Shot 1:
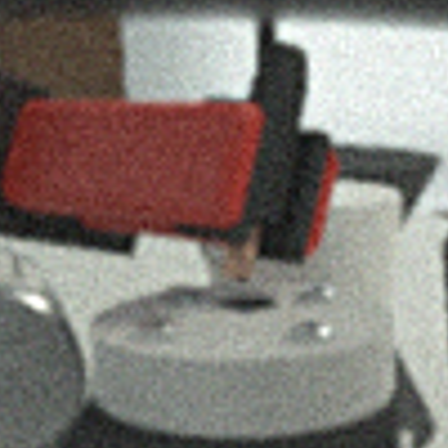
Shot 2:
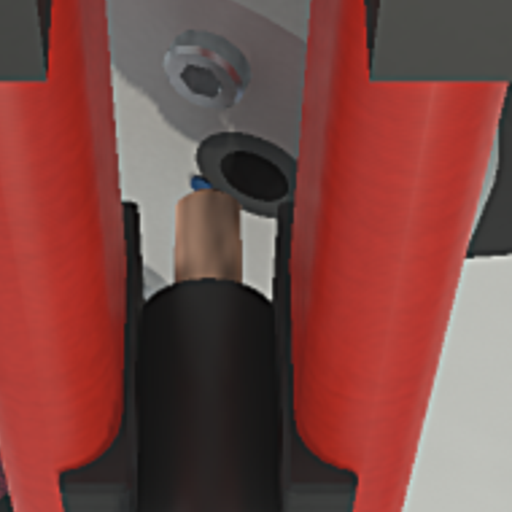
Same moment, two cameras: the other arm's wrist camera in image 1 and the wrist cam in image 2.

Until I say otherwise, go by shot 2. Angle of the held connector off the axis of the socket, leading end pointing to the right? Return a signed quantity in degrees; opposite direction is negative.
-22
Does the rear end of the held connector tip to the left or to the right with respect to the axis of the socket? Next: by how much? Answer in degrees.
Right, 22 deg
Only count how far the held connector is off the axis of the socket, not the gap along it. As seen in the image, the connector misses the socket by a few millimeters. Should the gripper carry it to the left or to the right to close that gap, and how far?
To the right, 2 mm
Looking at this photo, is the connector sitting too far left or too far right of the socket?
It's sitting too far left.
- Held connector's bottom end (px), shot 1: [234, 279]
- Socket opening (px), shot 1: [248, 304]
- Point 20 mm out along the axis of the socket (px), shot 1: [244, 193]
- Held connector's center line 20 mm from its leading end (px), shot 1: [259, 171]
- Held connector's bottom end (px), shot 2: [208, 202]
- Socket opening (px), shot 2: [254, 176]
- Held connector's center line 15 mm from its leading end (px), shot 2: [208, 358]
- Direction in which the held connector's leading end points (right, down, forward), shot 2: [0.00, -0.87, 0.48]
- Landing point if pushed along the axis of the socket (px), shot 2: [230, 159]
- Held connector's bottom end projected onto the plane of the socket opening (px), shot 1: [234, 305]
